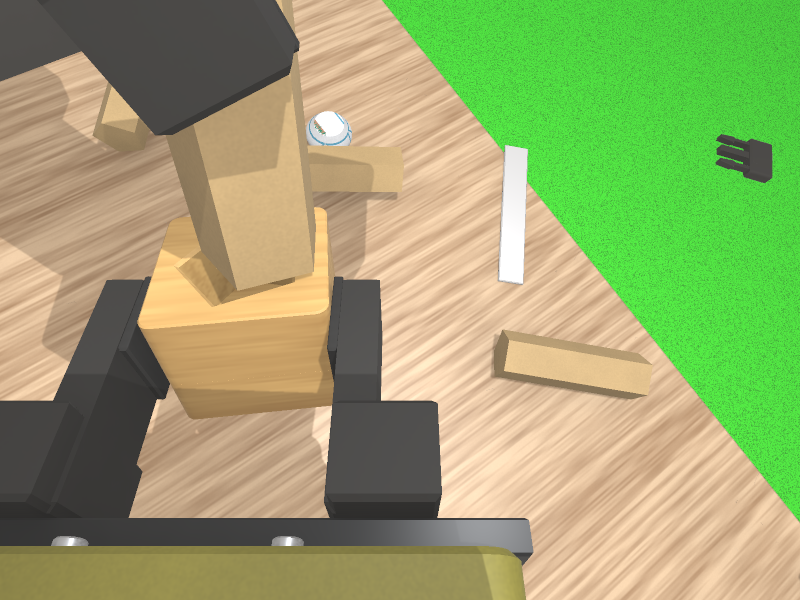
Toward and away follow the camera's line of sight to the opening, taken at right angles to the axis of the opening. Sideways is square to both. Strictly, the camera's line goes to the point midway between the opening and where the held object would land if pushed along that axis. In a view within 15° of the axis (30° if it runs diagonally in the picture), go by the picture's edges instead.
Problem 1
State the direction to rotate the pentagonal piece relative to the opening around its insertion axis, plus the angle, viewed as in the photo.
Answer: counterclockwise, 2°
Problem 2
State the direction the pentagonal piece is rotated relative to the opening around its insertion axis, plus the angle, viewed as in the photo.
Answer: clockwise, 2°
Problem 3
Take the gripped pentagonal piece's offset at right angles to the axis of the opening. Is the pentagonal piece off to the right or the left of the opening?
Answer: It's off to the right.
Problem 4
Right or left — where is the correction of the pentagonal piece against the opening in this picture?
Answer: Left
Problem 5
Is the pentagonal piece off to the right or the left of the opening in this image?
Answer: The right
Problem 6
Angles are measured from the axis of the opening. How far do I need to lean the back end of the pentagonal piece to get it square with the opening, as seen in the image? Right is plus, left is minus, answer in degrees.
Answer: -2°
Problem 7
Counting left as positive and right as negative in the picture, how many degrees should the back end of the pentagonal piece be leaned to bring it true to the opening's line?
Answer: 2°
